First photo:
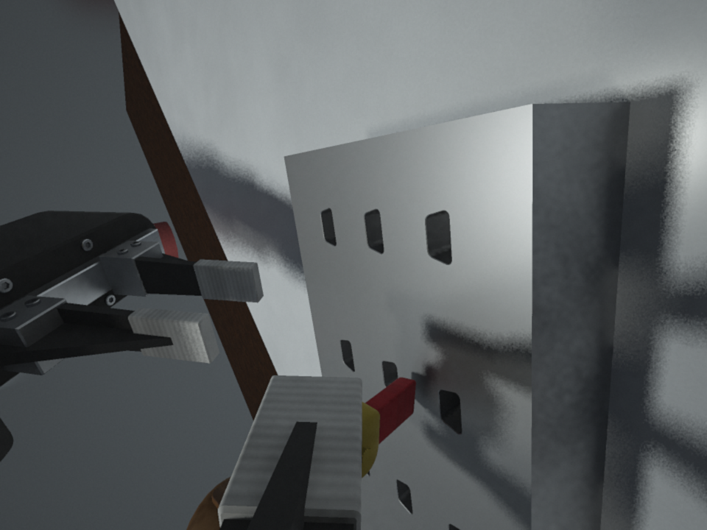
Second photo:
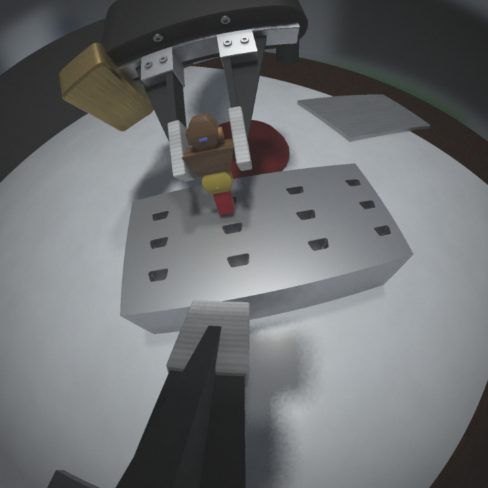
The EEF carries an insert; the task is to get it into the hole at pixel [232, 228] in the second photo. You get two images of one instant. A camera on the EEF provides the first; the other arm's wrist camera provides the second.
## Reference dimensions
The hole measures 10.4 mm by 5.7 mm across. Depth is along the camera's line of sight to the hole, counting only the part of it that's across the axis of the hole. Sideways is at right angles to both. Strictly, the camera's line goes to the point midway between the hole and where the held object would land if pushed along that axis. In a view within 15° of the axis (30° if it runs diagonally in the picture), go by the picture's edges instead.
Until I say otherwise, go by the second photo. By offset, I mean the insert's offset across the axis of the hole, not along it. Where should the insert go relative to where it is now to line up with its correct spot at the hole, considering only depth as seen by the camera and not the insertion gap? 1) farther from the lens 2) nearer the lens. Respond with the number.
2
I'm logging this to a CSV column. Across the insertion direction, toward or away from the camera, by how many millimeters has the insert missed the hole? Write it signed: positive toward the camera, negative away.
-9
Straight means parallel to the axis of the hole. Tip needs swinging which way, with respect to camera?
Away from the camera.
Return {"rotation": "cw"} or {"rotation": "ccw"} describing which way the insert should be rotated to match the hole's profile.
{"rotation": "ccw"}
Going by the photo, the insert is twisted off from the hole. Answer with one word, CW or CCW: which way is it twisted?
CW
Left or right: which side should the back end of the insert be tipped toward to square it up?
Right
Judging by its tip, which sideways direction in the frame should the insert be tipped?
Left
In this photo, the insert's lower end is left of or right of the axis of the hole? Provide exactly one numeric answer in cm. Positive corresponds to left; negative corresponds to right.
+0.1
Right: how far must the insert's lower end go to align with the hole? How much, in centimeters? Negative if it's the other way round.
+0.1
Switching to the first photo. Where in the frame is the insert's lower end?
[406, 393]
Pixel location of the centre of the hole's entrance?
[390, 378]
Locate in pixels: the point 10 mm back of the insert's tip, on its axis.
[380, 414]
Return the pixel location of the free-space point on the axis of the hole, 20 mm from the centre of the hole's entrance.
[328, 416]
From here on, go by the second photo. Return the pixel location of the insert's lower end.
[226, 211]
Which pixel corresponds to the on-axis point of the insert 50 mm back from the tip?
[200, 119]
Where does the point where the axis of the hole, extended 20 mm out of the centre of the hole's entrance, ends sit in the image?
[227, 200]
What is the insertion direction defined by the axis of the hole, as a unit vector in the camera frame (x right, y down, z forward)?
[0.07, 0.54, 0.84]
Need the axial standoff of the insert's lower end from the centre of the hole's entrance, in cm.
0.3 cm
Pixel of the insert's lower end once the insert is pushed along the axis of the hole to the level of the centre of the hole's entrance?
[227, 215]
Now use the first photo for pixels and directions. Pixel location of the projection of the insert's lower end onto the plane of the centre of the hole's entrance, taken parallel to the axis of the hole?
[416, 386]
